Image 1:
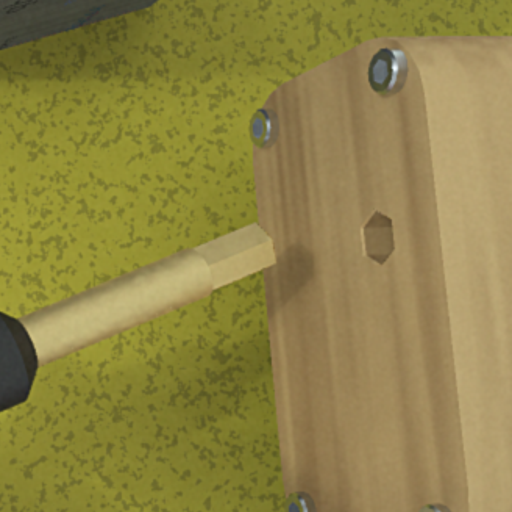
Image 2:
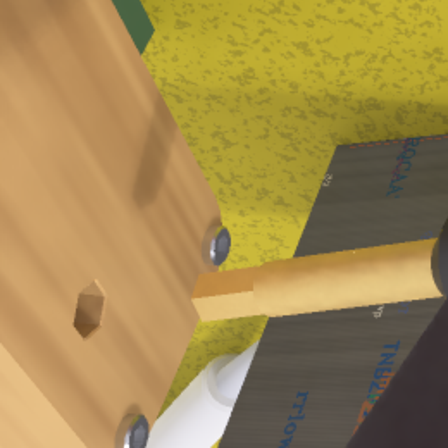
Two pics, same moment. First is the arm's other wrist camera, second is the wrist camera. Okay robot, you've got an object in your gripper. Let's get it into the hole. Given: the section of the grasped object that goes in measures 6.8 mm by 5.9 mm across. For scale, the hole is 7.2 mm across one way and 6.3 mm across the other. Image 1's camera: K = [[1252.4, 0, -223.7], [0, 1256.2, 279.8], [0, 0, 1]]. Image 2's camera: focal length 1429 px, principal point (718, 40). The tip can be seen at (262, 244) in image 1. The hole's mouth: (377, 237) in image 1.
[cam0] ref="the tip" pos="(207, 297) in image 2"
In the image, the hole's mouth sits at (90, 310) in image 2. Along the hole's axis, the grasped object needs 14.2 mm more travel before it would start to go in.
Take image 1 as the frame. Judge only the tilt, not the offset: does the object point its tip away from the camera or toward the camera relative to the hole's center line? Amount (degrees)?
Away, 2°
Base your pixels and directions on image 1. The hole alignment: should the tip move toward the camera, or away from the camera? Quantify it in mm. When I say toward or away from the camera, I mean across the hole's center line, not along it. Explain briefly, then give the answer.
Image 1: tip at (262, 244), hole at (377, 237)
Image 2: tip at (207, 297), hole at (90, 310)
Let g be the gap along the axis, d the offset away from image 1's camera, and s the offset downward in image 1
s ≈ 0.4 mm
In image 1 it looks 13.7 mm out along the axis: 0.83 g + 0.55 d = 13.7
In image 2 it looks -3.0 mm across the axis (down is positive): -0.81 d - 0.59 s = -3.0
Solving: g = 14.2 mm, d = 3.4 mm
Answer: Toward, 3.4 mm
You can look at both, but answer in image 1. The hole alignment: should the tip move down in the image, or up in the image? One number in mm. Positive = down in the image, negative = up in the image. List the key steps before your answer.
Tip at (262, 244), hole at (377, 237)
Gap along the axis ≈ 14.2 mm
Pushed straight in, it lands at (361, 241)
Its miss has a component of 3.1 px down in the image
Scale that way ≈ 7.56 px/mm
Offset = 3.1 / 7.56 = 0.4 mm
Answer: -0.4
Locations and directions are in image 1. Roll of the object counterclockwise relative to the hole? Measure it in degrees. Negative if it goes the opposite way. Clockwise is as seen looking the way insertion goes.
-24
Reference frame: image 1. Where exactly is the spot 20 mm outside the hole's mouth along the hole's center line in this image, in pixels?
(234, 242)
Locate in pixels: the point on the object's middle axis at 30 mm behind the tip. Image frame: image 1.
(62, 328)
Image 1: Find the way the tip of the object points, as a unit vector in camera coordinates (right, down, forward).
[0.92, -0.36, 0.16]
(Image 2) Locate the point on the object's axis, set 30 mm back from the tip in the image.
(408, 271)
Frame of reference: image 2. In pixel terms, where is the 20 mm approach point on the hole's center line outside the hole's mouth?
(241, 324)
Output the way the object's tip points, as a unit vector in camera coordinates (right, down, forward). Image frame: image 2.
[-0.92, 0.17, 0.36]
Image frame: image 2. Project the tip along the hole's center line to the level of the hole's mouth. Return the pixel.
(102, 287)
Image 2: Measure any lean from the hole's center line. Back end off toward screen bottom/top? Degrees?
Toward screen top, 10°
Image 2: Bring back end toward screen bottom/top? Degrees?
Toward screen bottom, 10°
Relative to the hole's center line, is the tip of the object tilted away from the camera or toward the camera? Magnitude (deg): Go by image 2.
Away, 17°
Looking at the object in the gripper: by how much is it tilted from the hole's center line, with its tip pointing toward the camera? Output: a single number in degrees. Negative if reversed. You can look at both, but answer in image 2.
-17
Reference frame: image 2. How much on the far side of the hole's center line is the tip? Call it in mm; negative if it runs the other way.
1.7
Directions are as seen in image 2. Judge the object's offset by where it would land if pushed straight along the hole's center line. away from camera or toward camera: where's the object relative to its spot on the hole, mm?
away from camera, 1.7 mm
